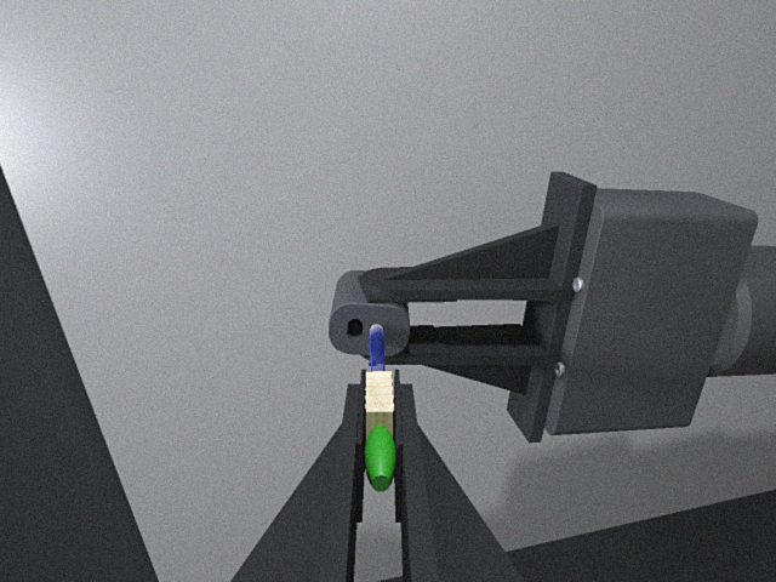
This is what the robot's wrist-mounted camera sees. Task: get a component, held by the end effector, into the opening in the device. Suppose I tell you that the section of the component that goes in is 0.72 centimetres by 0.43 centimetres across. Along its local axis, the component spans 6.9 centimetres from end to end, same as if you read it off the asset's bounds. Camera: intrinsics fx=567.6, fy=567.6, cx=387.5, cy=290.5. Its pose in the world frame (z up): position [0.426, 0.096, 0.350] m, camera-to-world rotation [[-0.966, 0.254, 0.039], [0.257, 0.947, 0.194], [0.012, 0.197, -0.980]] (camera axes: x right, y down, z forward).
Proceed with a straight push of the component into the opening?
Not yet. Swing the component's tail end 2.7 deg to the near side, pivoting on its tip. Twist it 3.8 deg clockwise, as seen from its tail end. Move the component 7.4 mm left and 0.6 mm to the near side. Then guide it straight in.

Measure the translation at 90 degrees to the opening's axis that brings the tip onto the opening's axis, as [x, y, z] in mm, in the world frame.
[6.8, -2.9, 0.2]

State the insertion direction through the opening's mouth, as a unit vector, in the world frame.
[-0.05, -0.18, -0.98]

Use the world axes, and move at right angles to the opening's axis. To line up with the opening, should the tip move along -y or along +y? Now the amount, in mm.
-y, 2.9 mm

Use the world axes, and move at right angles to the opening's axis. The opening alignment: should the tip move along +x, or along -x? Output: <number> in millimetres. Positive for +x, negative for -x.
6.8

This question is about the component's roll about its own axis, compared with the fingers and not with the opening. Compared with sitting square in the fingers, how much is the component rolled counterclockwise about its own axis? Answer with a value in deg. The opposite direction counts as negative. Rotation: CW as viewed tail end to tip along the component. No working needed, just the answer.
0.0
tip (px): [376, 333]
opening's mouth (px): [354, 329]
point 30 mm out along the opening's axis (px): [350, 375]
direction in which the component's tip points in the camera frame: [-0.03, -0.42, 0.91]
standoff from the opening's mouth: 0.3 mm
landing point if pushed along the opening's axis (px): [376, 332]
